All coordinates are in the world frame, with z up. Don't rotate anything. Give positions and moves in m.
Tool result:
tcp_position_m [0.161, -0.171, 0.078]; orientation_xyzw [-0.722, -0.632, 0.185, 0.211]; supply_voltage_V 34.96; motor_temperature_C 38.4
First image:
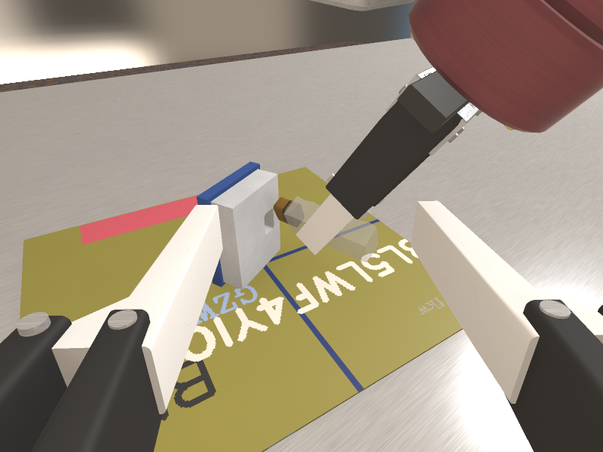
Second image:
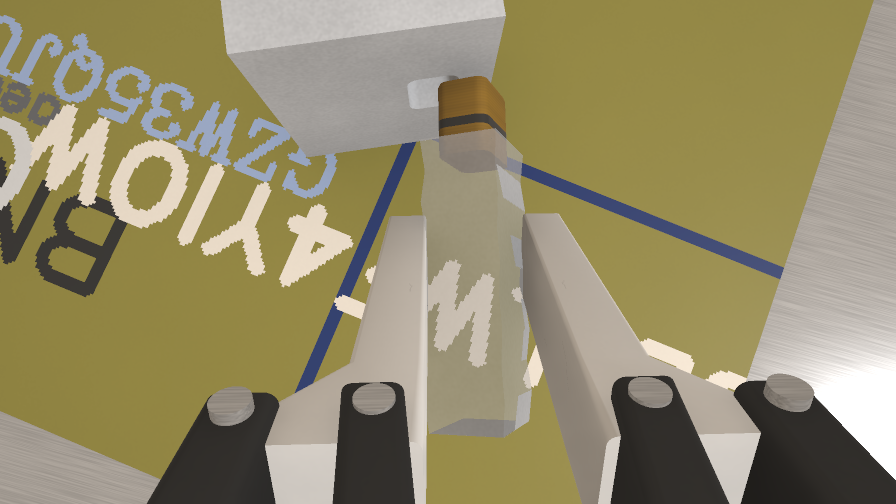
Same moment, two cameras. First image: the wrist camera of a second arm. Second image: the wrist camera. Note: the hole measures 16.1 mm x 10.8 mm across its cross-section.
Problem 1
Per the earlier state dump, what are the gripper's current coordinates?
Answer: [0.161, -0.171, 0.078]
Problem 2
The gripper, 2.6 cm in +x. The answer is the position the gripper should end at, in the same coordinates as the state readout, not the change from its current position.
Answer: [0.187, -0.171, 0.078]
